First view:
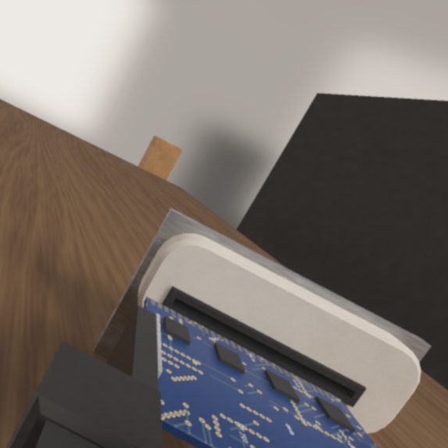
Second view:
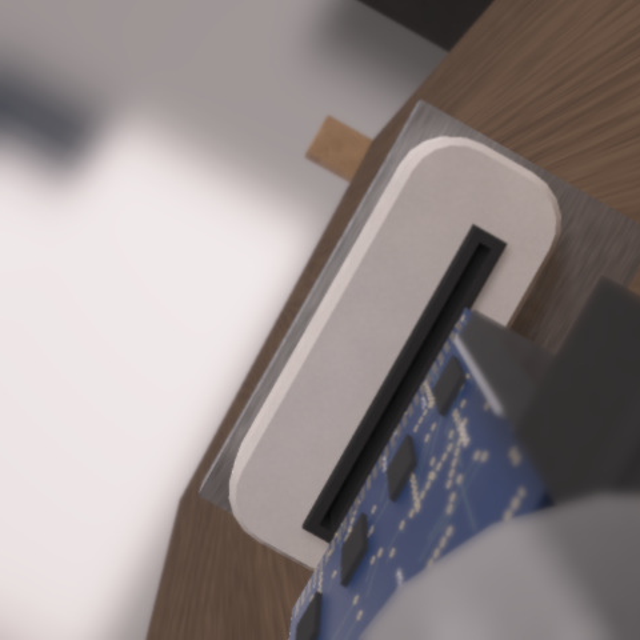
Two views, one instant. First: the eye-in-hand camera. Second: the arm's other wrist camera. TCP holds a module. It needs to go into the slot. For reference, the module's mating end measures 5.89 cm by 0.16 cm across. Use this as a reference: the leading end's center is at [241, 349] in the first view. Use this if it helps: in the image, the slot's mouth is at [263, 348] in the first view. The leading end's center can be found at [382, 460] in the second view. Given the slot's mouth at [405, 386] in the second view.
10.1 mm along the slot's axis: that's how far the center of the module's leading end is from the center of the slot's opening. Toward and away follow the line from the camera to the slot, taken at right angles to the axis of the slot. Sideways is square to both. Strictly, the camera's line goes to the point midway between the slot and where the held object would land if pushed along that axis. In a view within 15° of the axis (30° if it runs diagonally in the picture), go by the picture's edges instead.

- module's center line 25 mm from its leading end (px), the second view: [391, 558]
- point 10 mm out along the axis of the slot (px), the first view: [273, 366]
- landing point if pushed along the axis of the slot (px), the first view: [234, 332]

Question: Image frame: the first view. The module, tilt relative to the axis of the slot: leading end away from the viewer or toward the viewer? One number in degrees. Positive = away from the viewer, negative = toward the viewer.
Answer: 2

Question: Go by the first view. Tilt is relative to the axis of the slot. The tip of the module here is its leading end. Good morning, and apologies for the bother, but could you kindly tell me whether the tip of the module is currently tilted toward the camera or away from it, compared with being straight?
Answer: Away

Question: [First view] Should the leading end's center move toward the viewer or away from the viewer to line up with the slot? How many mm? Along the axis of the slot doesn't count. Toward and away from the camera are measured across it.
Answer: away, 8.0 mm
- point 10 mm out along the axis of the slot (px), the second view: [412, 410]
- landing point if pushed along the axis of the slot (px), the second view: [378, 433]
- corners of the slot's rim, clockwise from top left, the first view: [175, 297], [355, 391], [351, 398], [171, 305]
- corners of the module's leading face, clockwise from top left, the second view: [462, 312], [471, 316], [303, 608], [295, 603]
